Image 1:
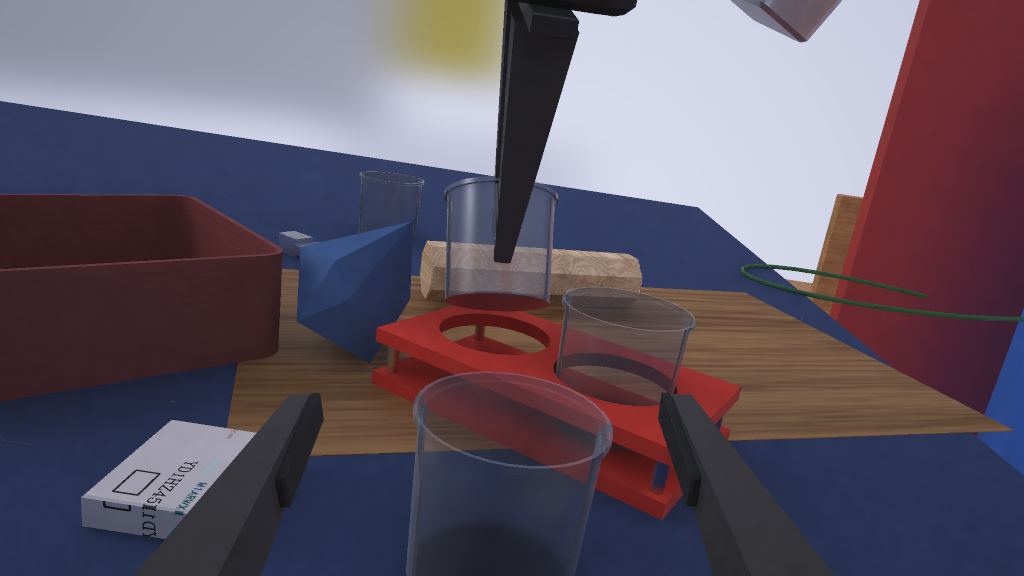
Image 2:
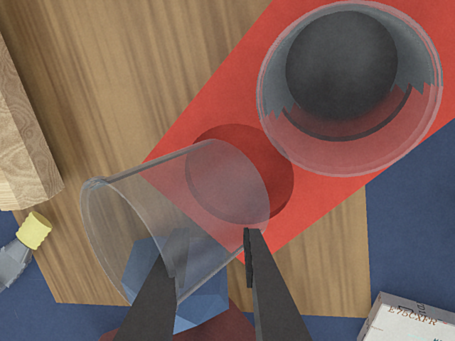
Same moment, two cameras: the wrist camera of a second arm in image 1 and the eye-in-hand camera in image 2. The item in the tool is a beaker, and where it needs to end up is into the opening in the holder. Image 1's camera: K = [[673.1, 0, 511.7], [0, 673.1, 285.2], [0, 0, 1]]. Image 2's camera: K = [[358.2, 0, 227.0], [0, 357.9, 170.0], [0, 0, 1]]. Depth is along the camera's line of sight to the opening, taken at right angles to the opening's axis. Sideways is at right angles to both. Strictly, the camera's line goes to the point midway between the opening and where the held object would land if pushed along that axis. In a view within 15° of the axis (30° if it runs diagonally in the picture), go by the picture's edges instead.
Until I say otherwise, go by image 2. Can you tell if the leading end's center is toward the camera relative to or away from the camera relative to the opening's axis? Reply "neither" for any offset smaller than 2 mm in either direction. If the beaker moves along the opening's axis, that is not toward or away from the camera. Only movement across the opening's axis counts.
neither

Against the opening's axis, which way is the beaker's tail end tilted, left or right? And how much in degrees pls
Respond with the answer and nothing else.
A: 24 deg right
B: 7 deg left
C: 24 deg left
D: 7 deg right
C

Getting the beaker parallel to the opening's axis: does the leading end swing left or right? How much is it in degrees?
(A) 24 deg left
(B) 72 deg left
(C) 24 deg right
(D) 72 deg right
A

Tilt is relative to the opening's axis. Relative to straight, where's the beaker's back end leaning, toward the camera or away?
It's leaning away from the camera.

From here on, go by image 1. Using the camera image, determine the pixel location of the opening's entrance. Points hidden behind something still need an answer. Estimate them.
(495, 332)

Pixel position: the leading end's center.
(497, 302)

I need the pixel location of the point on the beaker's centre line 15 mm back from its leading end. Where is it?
(498, 268)

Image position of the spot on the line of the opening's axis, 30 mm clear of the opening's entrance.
(504, 266)

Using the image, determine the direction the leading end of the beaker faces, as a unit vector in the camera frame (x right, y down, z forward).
[-0.04, 0.98, -0.20]

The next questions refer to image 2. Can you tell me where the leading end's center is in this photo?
(224, 192)

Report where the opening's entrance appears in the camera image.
(237, 177)

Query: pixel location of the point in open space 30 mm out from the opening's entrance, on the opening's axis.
(218, 213)

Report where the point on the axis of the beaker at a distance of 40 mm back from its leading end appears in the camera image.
(143, 239)

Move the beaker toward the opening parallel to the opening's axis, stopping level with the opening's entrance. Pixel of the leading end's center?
(232, 178)

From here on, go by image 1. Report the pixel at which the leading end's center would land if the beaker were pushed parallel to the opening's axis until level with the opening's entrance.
(493, 330)

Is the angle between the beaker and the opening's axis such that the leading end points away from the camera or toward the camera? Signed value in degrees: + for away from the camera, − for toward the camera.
-27

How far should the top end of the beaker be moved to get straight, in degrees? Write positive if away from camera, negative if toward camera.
-27°
